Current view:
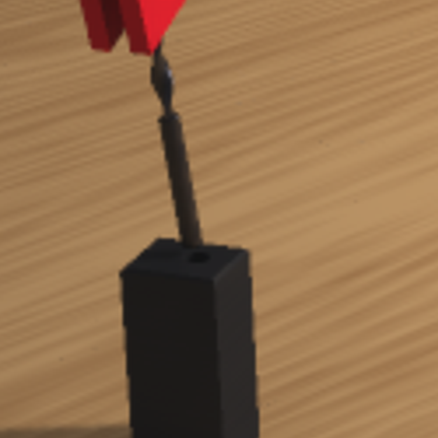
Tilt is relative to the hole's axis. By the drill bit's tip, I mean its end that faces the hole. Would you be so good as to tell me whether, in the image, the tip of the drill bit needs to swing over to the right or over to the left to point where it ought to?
It needs to swing 7° over to the left.
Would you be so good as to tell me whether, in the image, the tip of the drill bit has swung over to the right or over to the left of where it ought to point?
It has swung 7° over to the right.
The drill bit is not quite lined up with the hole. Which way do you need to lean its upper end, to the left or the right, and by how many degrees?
To the right, 7°
